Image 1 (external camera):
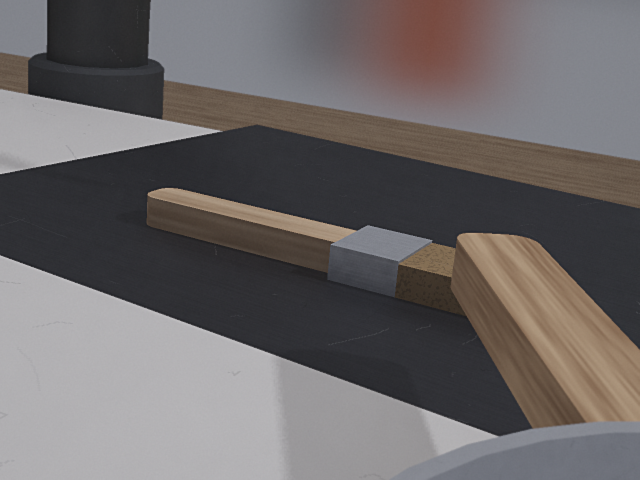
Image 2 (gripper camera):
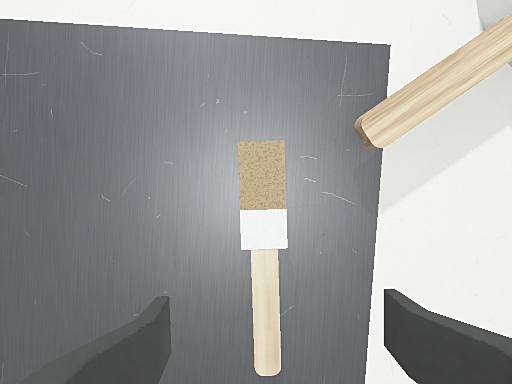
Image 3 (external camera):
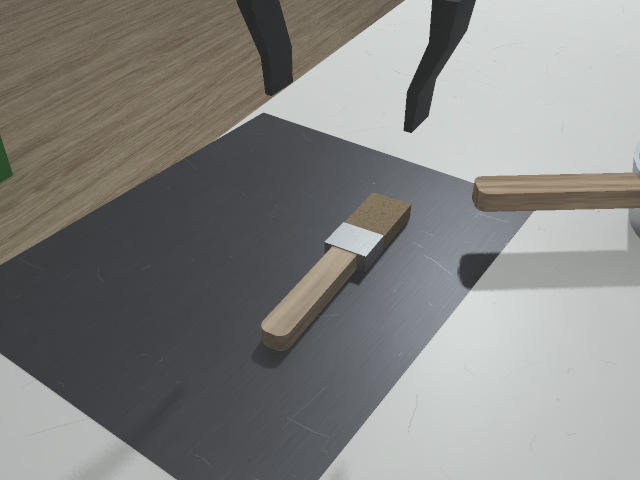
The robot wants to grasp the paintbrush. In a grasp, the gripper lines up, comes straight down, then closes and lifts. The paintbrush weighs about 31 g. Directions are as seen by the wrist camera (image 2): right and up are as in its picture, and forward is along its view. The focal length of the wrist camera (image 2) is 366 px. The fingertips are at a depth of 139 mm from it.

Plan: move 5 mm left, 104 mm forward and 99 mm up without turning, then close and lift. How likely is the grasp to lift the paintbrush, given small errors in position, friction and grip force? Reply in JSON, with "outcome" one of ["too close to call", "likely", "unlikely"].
{"outcome": "unlikely"}

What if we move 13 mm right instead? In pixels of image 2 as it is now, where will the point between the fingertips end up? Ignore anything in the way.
(311, 321)

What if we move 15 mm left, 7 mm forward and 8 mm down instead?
(238, 335)

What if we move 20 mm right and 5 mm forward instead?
(327, 316)

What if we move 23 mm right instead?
(337, 321)

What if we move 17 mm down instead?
(277, 364)

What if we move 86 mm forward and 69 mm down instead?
(269, 383)

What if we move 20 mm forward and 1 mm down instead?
(274, 306)
